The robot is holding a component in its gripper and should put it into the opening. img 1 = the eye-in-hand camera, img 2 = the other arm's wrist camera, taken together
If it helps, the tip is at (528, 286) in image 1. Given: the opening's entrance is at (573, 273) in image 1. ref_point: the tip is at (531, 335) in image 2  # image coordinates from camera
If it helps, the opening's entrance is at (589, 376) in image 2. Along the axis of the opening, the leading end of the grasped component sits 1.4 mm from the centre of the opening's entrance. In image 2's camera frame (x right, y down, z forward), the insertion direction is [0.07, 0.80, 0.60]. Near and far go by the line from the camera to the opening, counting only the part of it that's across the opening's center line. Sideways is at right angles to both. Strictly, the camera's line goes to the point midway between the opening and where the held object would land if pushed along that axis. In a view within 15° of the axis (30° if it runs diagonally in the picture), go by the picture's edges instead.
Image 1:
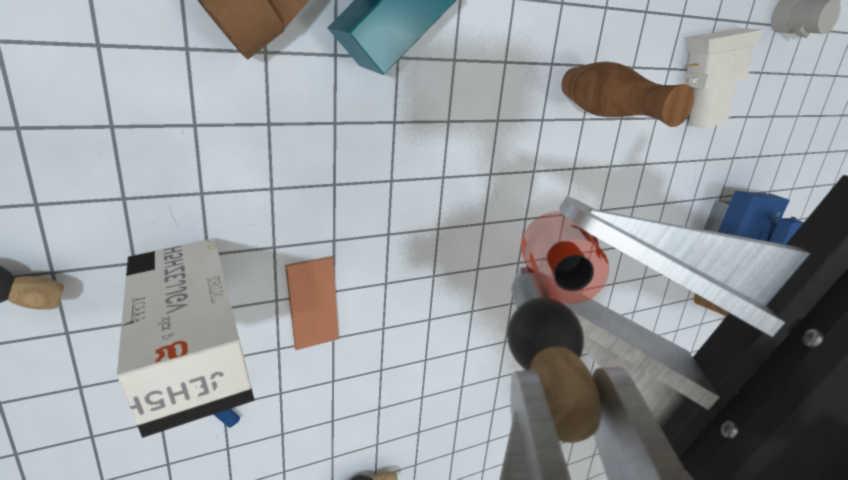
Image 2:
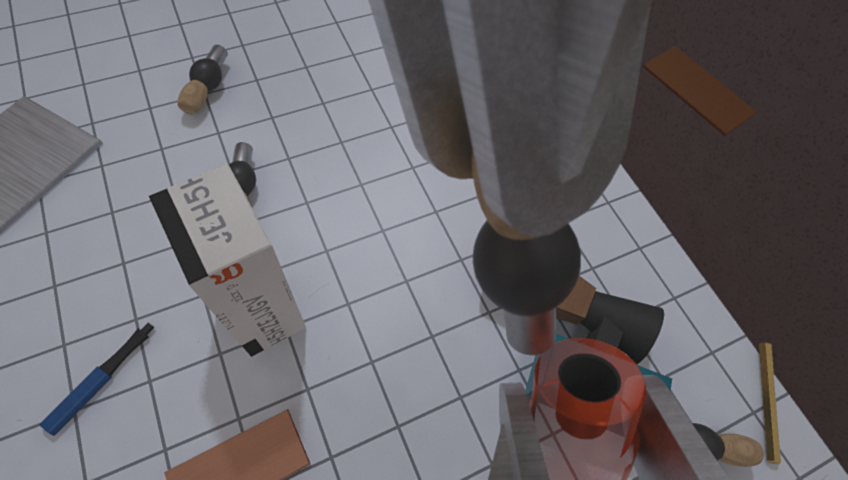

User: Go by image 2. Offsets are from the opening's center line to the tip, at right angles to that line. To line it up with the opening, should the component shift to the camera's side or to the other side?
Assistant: the camera's side
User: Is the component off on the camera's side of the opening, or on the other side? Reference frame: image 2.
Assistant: the other side
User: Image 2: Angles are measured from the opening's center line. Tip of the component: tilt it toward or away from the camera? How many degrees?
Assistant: Toward, 8°
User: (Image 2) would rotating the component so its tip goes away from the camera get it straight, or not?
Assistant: no
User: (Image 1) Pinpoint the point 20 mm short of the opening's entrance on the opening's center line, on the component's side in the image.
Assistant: (593, 306)
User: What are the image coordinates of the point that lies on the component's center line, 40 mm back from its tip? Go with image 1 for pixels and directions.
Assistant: (562, 391)
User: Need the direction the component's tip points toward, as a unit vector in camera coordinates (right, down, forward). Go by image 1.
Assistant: [-0.01, -0.48, 0.87]
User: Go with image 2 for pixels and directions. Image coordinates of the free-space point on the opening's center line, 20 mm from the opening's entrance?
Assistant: (604, 298)
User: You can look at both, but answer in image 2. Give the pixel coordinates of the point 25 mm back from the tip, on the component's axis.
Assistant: (525, 246)
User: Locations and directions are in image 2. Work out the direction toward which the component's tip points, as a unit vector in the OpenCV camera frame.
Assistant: [0.18, 0.72, 0.67]
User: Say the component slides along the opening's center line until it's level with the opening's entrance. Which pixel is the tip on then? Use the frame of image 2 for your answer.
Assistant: (530, 340)
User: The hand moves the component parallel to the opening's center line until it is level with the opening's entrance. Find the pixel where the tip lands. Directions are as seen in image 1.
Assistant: (527, 284)
